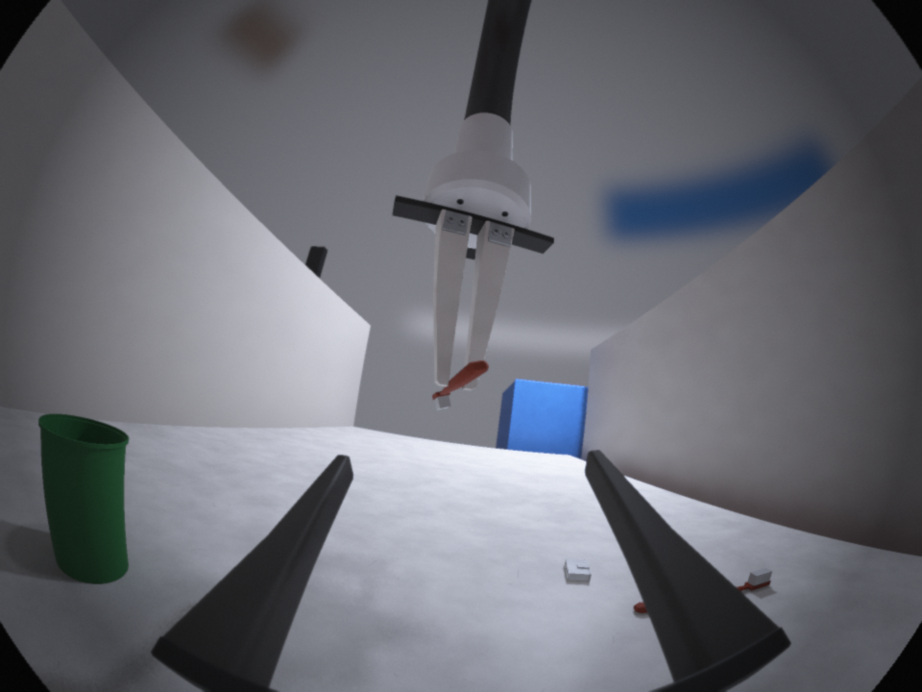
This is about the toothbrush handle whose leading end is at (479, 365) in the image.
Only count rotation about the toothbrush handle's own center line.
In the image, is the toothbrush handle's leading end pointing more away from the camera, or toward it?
toward
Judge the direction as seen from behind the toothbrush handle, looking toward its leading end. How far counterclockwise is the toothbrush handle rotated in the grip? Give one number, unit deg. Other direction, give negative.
-19
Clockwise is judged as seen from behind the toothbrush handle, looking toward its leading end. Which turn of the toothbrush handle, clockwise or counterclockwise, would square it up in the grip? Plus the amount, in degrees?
19 degrees counterclockwise
